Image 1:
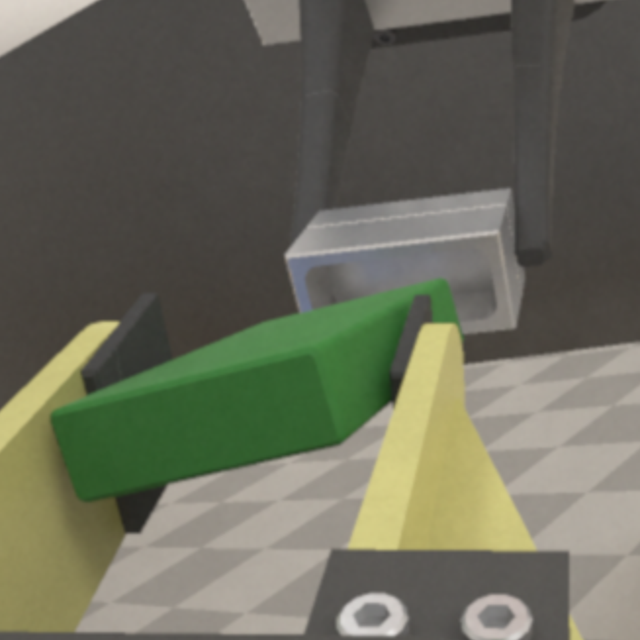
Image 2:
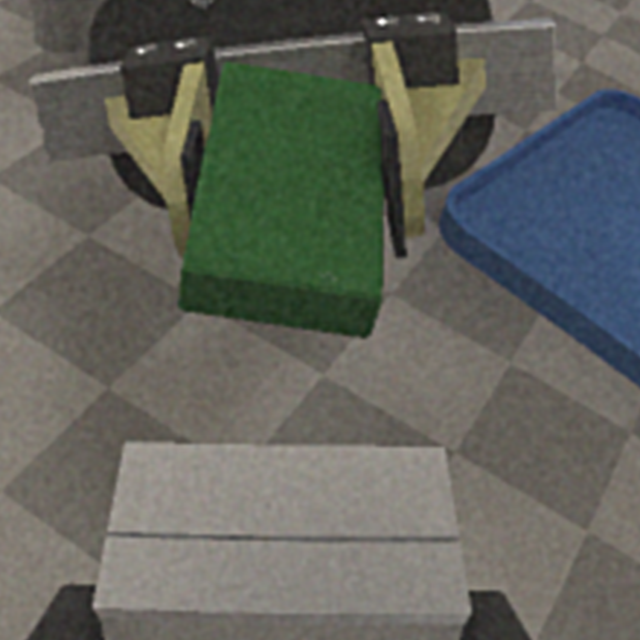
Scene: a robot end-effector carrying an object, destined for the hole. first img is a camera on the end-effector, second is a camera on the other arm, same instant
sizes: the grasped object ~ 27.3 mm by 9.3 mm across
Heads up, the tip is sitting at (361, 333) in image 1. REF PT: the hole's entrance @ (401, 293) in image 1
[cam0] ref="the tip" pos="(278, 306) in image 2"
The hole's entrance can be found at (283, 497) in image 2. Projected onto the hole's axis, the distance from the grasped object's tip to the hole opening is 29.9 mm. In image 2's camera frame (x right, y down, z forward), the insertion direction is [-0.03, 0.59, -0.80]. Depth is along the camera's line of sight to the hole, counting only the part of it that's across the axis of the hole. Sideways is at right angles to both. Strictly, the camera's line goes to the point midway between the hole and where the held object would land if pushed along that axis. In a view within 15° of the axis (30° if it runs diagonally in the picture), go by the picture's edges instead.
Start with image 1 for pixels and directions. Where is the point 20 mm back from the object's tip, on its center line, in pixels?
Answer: (307, 363)

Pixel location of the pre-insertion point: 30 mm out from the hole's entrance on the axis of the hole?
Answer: (363, 375)

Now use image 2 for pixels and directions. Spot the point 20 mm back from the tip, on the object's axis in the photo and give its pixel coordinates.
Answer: (288, 205)

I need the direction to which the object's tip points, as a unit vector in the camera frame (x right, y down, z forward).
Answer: [-0.09, 0.77, -0.63]

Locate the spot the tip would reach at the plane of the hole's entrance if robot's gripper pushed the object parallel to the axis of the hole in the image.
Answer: (274, 457)

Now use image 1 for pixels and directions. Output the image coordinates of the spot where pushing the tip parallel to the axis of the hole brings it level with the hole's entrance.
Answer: (400, 256)

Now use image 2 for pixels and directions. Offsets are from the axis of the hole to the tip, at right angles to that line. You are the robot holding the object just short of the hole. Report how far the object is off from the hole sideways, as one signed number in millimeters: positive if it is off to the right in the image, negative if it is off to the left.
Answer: -1.1 mm

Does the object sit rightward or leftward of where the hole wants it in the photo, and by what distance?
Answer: Leftward, 1.1 mm

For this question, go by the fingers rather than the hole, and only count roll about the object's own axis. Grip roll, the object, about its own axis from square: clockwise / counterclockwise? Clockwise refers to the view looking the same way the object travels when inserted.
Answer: Counterclockwise

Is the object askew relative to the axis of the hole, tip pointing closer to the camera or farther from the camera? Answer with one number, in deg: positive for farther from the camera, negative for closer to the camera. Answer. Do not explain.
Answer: 14.6

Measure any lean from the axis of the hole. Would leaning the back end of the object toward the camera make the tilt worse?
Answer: Yes

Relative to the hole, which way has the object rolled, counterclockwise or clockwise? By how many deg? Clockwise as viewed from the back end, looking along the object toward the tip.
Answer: 8.2° counterclockwise

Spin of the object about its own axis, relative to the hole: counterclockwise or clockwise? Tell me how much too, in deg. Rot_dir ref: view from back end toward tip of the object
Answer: 8.2° counterclockwise

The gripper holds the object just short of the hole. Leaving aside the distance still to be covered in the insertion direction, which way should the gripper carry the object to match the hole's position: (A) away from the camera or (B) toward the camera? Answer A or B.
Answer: A

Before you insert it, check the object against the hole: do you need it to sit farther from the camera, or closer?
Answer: Farther

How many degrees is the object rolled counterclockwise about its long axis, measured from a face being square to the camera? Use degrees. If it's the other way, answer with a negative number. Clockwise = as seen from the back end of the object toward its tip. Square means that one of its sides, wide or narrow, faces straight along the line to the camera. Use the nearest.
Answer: 4.0

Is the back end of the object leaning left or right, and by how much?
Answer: Right, 3.4°

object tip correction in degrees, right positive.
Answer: 3.4

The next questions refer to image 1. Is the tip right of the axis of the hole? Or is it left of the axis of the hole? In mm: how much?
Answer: 2.7 mm left

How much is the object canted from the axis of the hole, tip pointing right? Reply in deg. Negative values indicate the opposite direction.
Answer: 11.1

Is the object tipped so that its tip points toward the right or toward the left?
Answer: Its tip points toward the right.
